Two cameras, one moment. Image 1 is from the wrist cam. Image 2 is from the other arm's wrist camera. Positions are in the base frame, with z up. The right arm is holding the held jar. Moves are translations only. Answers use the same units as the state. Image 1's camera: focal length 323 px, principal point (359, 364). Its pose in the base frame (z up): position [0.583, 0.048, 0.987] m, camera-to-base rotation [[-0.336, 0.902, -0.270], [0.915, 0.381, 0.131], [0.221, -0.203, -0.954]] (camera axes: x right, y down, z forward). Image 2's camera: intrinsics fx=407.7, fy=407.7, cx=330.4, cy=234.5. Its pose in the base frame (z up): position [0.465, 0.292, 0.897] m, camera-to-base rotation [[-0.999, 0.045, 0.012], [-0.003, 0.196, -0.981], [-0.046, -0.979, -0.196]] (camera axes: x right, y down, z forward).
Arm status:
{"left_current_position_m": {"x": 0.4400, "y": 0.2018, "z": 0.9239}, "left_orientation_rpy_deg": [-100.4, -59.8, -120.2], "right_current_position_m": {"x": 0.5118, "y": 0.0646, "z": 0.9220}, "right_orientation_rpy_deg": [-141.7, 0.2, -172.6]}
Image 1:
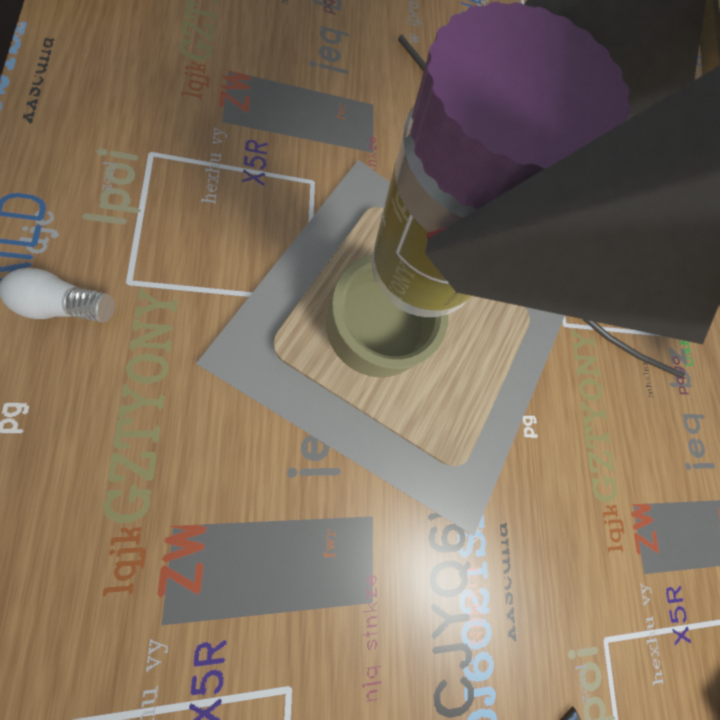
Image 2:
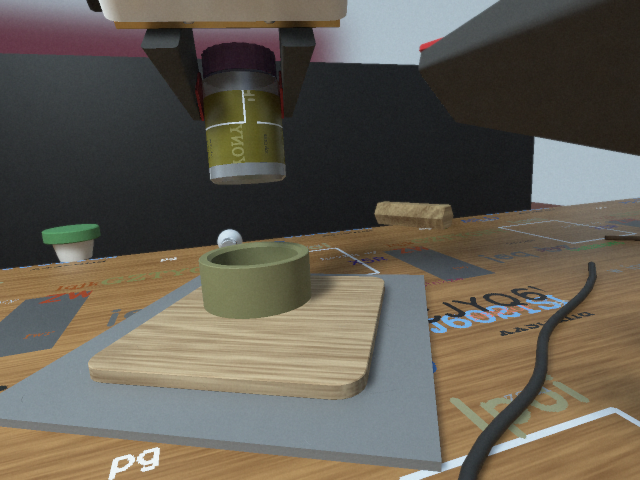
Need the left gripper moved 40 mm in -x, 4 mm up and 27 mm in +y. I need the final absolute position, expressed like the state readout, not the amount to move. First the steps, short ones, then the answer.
Now at {"x": 0.4400, "y": 0.2018, "z": 0.9239}
Move by {"x": -0.0400, "y": 0.0270, "z": 0.0040}
x: 0.4400 - 0.0400 = 0.4000
y: 0.2018 + 0.0270 = 0.2288
z: 0.9239 + 0.0040 = 0.9279
Answer: {"x": 0.4000, "y": 0.2288, "z": 0.9279}

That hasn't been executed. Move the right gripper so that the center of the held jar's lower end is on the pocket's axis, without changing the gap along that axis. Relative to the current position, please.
{"x": -0.0001, "y": 0.0012, "z": 0.0000}

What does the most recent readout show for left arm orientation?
[-100.4, -59.8, -120.2]
